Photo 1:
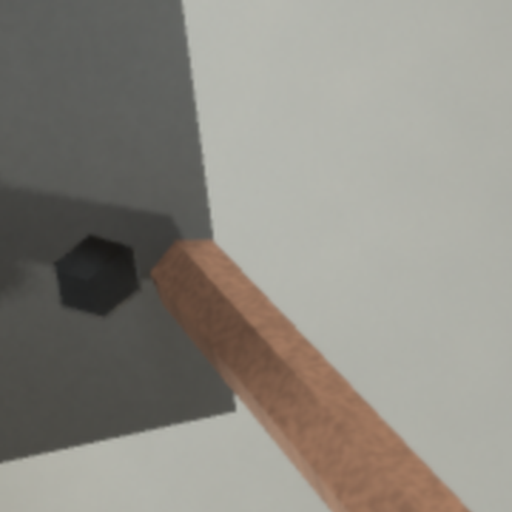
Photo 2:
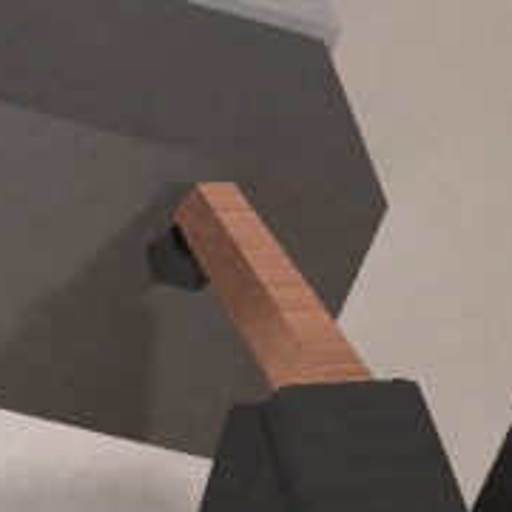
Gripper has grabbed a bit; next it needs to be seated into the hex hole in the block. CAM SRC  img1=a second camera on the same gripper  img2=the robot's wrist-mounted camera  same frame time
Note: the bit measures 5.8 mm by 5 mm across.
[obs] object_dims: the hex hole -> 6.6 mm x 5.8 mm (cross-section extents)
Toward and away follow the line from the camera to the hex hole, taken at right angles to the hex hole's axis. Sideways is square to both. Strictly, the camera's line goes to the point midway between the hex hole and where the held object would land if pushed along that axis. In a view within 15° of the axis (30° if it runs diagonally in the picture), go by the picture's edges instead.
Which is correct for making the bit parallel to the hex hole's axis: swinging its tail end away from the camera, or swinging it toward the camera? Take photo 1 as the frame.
Toward
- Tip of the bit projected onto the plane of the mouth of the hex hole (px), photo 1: (175, 254)
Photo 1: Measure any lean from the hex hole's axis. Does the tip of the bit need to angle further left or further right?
Further right
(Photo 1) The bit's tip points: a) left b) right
a
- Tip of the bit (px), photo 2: (210, 212)
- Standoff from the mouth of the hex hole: 3 mm
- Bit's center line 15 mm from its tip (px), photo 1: (286, 384)
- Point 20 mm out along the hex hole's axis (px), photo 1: (160, 412)
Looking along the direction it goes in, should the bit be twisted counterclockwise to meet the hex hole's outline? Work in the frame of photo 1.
No.
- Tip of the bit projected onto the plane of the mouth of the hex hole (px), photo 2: (206, 193)
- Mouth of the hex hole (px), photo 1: (97, 277)
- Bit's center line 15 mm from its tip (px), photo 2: (268, 300)
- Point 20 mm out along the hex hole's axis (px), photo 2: (206, 416)
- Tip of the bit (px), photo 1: (185, 269)
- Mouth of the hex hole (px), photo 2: (188, 259)
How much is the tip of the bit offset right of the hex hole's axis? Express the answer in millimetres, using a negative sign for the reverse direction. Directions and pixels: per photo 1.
+6
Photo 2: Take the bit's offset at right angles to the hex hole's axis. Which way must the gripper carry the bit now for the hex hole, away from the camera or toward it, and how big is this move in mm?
Away from the camera, 5 mm.
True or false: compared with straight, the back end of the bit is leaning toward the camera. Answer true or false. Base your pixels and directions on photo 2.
true
